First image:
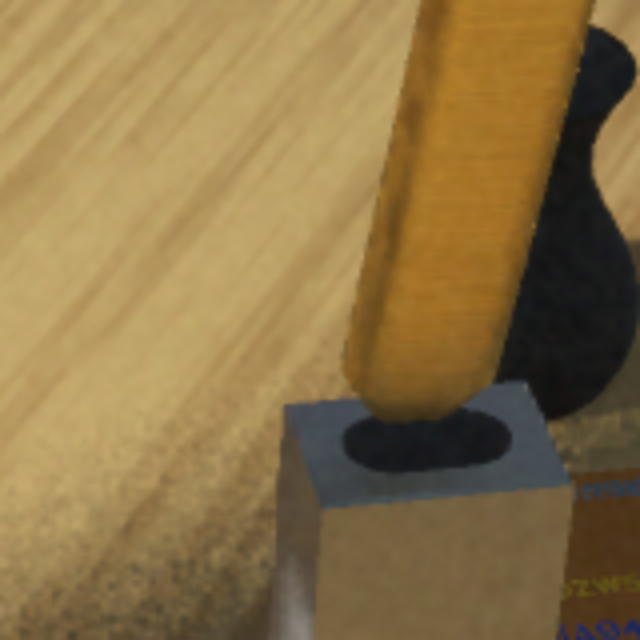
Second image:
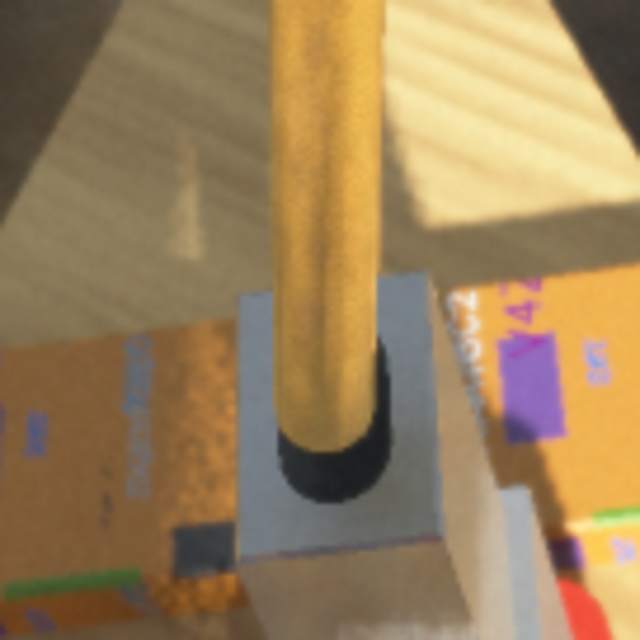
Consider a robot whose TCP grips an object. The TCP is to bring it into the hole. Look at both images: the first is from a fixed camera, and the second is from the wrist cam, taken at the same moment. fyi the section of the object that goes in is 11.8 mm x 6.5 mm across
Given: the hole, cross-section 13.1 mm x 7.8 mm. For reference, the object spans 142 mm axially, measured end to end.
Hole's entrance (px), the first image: [426, 440]
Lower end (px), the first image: [409, 402]
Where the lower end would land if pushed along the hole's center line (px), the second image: [334, 430]
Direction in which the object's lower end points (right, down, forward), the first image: [0.02, 0.63, 0.77]
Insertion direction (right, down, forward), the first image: [0.08, 0.77, 0.63]

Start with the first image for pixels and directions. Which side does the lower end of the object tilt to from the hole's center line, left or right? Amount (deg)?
Left, 6 degrees

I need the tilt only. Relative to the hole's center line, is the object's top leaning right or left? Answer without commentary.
Right
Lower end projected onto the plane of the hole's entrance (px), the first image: [406, 442]
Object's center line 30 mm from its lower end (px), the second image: [325, 111]

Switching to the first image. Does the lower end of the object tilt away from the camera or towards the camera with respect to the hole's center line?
Away

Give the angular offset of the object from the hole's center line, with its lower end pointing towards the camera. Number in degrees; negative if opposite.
-11
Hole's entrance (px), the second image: [334, 408]

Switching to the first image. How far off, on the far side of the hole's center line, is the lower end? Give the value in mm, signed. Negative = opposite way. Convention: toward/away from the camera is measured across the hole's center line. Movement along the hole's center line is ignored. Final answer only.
0
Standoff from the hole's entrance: 4 mm
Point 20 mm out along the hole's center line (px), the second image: [272, 245]
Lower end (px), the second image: [323, 402]
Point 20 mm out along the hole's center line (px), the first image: [446, 221]
